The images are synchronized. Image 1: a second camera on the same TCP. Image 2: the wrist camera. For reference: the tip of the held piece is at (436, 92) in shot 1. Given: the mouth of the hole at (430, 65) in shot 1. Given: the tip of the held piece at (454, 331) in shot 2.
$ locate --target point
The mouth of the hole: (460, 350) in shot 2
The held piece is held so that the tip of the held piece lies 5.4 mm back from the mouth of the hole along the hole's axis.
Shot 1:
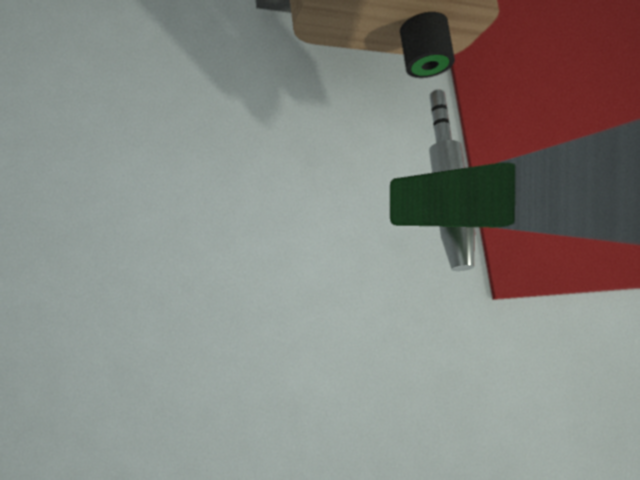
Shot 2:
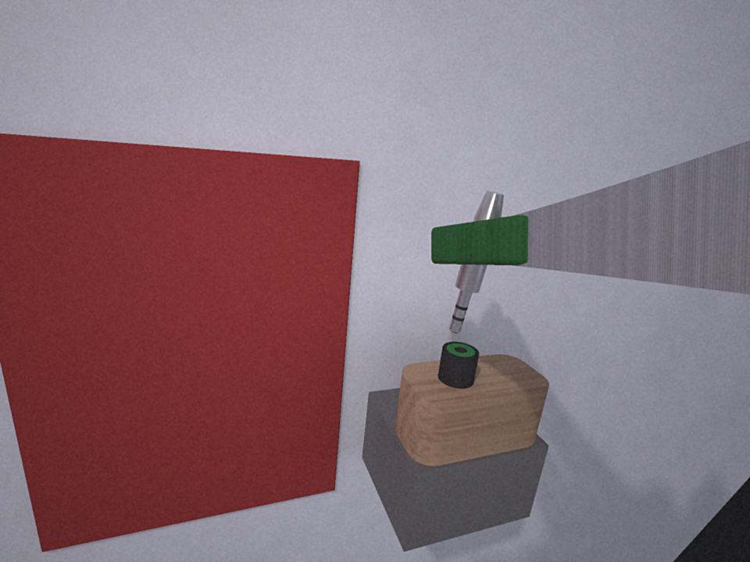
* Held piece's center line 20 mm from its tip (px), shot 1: (448, 172)
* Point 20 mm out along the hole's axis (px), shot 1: (444, 149)
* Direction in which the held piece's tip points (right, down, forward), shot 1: [-0.06, -0.95, 0.31]
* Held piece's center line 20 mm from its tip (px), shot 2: (472, 268)
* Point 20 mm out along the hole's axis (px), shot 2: (471, 286)
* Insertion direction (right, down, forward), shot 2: [-0.09, 0.95, 0.31]
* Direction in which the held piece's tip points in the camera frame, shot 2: [-0.19, 0.92, 0.35]
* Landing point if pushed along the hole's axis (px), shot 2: (451, 347)
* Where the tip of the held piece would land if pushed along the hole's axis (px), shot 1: (433, 70)
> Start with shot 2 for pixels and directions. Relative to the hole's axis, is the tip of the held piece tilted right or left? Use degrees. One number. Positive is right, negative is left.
-6
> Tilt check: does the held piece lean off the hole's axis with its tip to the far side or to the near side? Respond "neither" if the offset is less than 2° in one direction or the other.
neither
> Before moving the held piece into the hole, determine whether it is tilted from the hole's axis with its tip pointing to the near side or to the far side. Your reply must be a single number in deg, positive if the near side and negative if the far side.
-1
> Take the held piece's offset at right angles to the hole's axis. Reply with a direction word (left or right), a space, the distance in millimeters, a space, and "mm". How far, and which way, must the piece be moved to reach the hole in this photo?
right 2.8 mm
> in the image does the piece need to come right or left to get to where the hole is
right
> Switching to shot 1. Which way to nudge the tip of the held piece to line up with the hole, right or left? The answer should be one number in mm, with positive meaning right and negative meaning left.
-0.4
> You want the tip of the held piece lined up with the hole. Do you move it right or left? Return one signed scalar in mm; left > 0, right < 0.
0.4
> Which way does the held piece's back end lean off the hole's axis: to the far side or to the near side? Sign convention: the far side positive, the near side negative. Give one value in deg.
-6
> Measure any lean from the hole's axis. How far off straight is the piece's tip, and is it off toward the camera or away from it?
6°, away from the camera
